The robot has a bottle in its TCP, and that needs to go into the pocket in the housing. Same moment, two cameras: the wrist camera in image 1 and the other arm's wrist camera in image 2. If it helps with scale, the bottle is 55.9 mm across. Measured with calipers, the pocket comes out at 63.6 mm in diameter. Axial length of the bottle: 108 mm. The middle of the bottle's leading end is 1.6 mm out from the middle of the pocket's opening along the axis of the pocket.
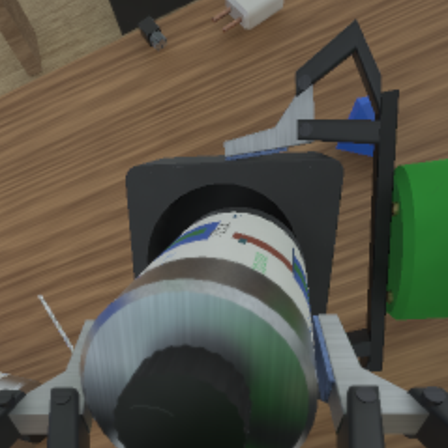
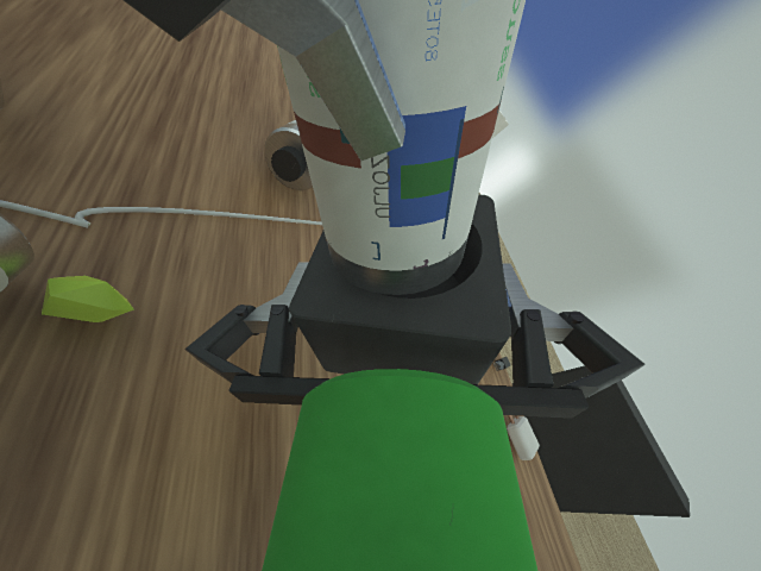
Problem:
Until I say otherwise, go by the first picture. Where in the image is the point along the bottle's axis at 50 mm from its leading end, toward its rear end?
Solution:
(218, 320)
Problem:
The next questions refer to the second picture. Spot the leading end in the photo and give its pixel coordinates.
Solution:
(396, 247)
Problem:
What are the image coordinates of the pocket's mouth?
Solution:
(408, 240)
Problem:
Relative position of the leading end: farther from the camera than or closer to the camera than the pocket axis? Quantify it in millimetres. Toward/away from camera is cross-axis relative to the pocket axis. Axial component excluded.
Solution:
Closer, 6.2 mm
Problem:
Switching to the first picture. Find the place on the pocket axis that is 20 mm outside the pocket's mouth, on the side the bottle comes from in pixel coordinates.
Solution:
(216, 277)
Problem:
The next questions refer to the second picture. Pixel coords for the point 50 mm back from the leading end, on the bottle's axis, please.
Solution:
(395, 116)
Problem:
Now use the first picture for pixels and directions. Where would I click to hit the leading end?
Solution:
(236, 274)
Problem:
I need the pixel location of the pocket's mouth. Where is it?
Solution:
(220, 263)
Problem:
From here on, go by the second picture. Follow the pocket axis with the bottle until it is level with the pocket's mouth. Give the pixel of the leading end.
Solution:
(396, 250)
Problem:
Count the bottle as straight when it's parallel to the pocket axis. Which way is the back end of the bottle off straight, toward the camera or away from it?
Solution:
Away from the camera, by 3.2°.
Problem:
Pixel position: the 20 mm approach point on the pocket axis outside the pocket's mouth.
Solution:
(409, 201)
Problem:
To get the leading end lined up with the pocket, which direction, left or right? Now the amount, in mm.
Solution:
Right, 5.3 mm
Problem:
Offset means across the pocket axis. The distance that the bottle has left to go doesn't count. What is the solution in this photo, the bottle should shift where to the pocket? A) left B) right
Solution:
B
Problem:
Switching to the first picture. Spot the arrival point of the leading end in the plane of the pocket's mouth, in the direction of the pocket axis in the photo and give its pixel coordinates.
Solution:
(236, 273)
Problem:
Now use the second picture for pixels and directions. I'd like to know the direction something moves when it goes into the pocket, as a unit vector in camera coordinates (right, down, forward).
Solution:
[0.06, 0.62, 0.79]
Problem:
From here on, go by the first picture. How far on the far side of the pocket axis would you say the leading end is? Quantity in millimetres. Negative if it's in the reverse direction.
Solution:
2.9
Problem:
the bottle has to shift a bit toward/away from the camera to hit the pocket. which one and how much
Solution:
toward, 2.9 mm
